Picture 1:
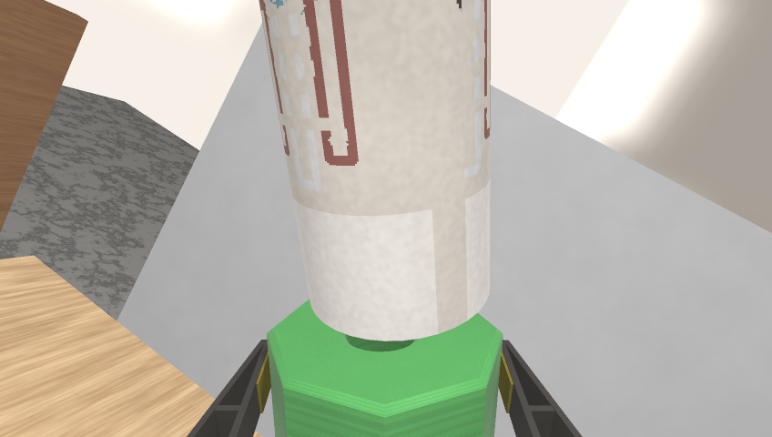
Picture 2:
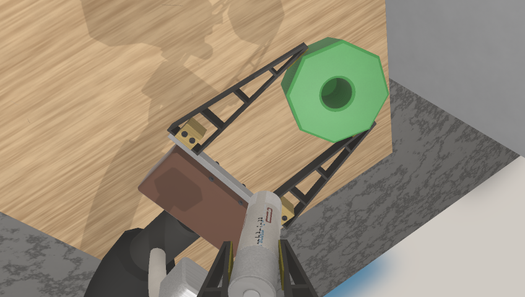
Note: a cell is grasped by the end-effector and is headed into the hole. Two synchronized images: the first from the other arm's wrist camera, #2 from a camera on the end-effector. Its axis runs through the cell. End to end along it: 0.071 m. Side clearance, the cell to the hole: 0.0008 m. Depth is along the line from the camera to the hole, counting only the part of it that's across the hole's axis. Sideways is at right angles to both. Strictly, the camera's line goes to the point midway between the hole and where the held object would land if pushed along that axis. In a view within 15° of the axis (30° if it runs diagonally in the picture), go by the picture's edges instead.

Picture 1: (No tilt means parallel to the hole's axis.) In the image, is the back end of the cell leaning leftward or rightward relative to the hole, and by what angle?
Leftward, 5°

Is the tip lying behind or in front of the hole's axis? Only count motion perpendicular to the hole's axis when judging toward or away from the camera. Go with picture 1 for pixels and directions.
in front

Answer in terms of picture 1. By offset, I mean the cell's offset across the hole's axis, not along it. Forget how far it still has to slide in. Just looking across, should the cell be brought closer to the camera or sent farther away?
farther away

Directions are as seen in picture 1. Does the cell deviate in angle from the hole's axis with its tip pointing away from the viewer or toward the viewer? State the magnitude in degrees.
away, 5 degrees
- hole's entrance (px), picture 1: (380, 328)
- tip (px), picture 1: (399, 287)
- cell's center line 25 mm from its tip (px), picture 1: (380, 67)
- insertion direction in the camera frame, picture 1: [0.00, 0.96, 0.29]
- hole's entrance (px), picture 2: (337, 94)
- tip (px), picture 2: (265, 204)
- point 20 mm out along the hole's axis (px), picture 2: (345, 100)
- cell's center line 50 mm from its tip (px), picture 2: (256, 261)
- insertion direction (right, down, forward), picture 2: [-0.04, -0.37, 0.93]
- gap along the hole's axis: 52.3 mm
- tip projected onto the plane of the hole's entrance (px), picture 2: (262, 168)
